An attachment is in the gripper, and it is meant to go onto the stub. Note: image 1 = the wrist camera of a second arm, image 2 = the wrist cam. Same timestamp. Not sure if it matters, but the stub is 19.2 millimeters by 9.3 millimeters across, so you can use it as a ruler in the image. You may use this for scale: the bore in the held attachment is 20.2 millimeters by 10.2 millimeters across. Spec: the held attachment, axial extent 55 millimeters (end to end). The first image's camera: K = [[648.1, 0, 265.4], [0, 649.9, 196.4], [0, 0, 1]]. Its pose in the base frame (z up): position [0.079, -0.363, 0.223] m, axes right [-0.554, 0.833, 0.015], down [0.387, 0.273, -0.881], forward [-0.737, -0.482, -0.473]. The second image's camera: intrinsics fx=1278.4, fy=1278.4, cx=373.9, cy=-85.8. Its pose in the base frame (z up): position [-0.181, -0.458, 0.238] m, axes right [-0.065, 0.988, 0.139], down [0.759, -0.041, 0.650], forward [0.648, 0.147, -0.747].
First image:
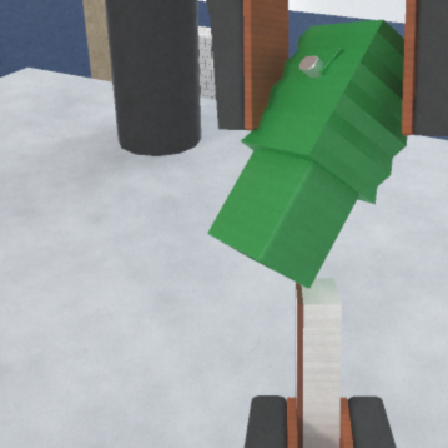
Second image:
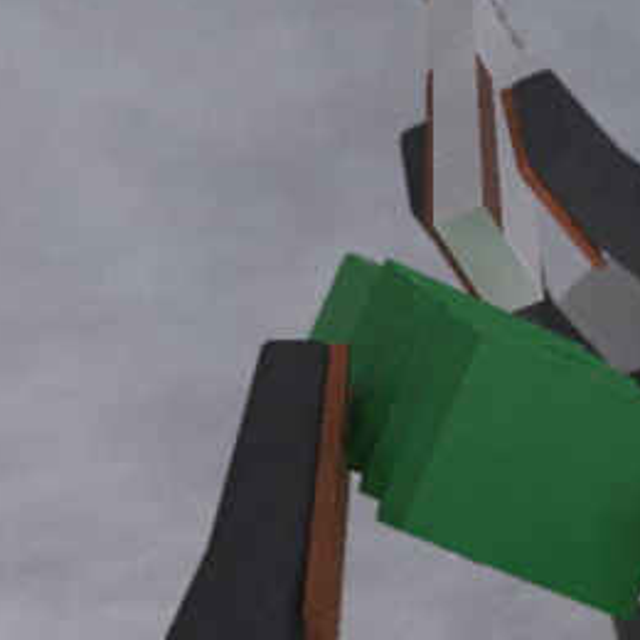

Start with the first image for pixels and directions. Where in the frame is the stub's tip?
[316, 290]
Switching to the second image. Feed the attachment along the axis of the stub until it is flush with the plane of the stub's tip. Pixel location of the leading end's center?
[403, 300]
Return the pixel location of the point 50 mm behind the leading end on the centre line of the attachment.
[535, 461]
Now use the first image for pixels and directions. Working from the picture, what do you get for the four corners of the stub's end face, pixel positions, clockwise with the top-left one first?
[295, 278], [334, 278], [341, 304], [297, 304]
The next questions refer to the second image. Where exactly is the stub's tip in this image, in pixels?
[484, 264]
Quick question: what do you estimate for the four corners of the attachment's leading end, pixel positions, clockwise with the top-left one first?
[346, 249], [500, 318], [457, 420], [299, 353]
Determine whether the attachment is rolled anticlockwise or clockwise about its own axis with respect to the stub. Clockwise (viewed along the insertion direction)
Anticlockwise
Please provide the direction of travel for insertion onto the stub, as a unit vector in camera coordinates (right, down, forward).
[0.04, -0.43, 0.90]
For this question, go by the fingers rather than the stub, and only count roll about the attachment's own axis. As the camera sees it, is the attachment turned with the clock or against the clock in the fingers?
with
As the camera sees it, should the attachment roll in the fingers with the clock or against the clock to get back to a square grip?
against the clock
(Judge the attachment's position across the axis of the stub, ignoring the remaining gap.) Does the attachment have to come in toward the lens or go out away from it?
in
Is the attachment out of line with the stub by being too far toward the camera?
No
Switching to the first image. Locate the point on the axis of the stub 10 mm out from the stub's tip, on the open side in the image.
[317, 246]
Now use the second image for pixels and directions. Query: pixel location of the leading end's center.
[402, 335]
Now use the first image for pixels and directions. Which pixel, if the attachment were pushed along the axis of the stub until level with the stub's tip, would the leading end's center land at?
[256, 291]
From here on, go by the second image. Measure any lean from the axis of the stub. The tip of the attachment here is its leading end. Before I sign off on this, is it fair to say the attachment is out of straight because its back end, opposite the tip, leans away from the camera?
No
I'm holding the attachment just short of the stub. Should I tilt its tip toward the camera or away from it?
Toward the camera.
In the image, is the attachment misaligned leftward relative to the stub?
Yes
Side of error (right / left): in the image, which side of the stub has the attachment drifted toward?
Left
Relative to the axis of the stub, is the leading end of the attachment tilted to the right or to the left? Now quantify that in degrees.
Left, 18°
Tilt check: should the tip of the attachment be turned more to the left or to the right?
right
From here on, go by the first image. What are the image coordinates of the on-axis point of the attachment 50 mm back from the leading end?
[361, 68]
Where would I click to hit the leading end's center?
[255, 260]
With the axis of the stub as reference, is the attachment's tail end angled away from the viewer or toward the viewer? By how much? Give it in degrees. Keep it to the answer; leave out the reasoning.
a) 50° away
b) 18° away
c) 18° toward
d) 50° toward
b
